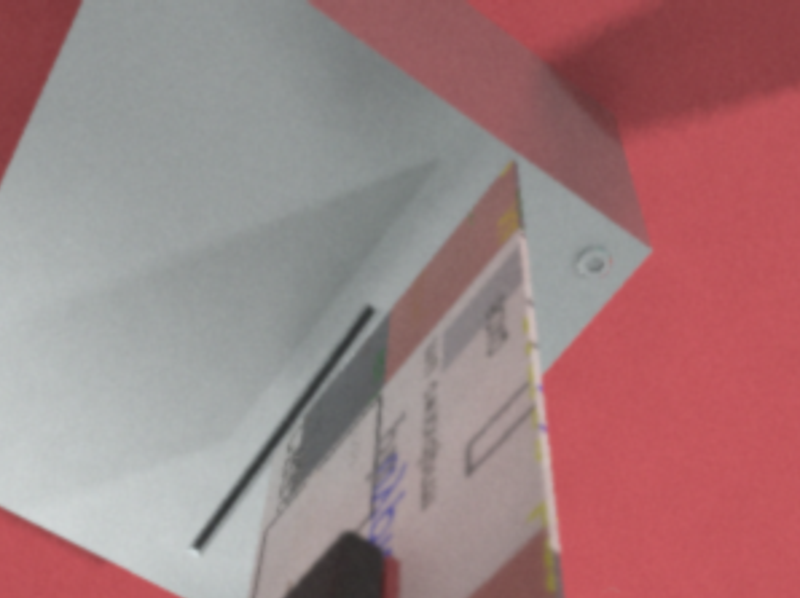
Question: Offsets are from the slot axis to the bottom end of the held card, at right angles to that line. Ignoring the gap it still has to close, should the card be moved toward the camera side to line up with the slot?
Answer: No
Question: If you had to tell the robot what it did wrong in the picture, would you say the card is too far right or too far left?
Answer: I'd say it's too far right.
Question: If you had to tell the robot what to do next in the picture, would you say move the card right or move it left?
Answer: I'd say move it left.
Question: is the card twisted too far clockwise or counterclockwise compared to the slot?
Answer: clockwise
